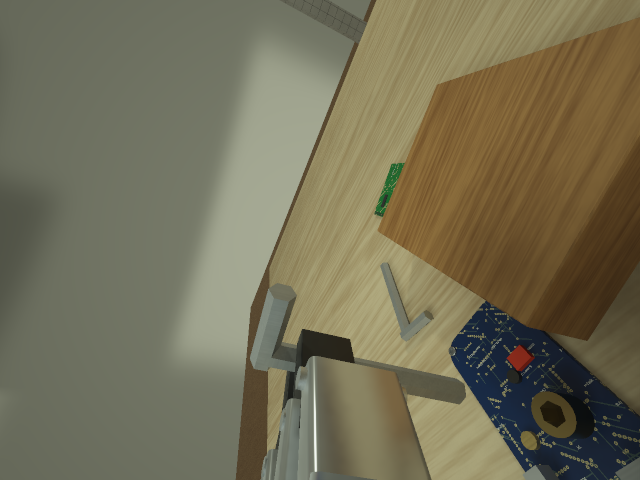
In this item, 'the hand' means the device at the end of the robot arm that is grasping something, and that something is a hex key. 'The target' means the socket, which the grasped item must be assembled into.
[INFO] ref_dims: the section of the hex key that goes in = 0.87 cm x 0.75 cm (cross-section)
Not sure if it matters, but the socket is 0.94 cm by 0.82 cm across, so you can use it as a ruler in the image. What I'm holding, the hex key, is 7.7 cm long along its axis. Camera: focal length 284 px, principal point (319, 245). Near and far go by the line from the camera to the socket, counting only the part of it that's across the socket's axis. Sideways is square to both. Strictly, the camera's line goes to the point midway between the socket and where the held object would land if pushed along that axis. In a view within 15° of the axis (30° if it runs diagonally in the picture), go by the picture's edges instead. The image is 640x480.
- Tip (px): (459, 391)
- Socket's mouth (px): (552, 413)
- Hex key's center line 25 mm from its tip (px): (397, 378)
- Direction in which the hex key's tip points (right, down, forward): [0.96, 0.25, 0.14]
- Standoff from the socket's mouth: 43 mm
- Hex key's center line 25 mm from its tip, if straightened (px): (404, 385)
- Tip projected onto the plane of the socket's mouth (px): (537, 400)

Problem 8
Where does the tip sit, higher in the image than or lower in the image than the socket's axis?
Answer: Higher

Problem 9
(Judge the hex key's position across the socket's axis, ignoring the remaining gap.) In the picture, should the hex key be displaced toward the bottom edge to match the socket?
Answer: Yes

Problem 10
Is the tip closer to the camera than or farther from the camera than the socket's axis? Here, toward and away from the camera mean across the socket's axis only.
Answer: Farther

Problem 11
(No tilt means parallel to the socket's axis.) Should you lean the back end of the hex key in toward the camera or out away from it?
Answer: toward

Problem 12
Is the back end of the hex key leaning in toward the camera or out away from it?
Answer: away

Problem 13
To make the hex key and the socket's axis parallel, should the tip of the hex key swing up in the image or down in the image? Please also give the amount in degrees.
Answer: 4° up
